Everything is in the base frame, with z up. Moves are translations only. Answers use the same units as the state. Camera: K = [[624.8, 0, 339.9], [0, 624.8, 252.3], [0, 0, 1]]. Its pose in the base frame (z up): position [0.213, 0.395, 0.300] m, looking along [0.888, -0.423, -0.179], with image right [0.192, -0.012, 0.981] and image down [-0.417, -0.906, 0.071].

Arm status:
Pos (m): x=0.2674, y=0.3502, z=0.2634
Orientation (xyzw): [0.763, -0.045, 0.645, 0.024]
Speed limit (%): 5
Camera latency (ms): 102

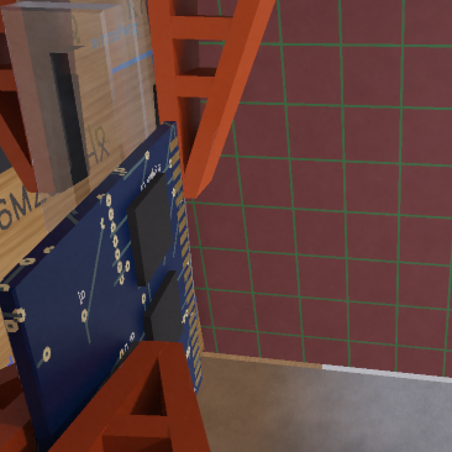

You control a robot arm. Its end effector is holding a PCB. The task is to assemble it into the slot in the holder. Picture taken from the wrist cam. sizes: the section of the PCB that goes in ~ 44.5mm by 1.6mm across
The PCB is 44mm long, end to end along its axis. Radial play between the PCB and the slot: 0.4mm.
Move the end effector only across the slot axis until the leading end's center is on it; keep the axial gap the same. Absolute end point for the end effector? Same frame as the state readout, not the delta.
x=0.2648, y=0.3585, z=0.2494
